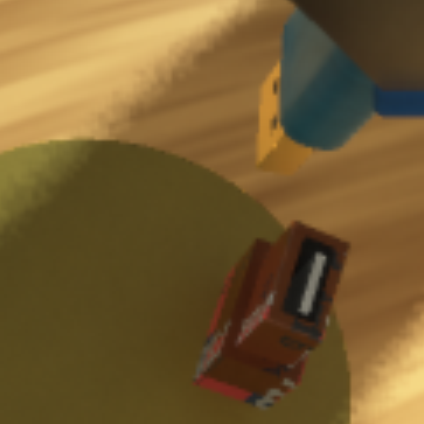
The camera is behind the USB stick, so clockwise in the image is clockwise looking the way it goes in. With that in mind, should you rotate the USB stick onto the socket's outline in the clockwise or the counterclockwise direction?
Rotate it in the clockwise direction.
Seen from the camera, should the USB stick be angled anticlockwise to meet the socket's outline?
No
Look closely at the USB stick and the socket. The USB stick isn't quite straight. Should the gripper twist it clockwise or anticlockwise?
clockwise
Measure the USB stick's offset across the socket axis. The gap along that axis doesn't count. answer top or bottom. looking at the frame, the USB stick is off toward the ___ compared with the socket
top
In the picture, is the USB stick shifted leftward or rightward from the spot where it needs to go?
It's shifted leftward.
